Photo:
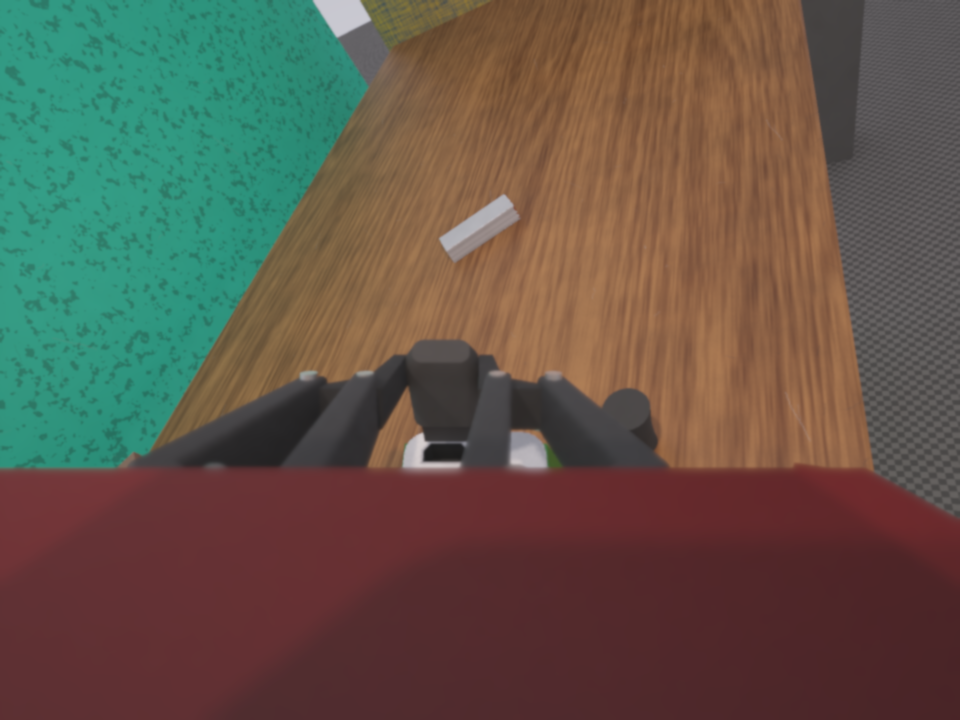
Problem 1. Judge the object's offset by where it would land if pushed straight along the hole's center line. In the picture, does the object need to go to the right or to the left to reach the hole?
It needs to go to the left.
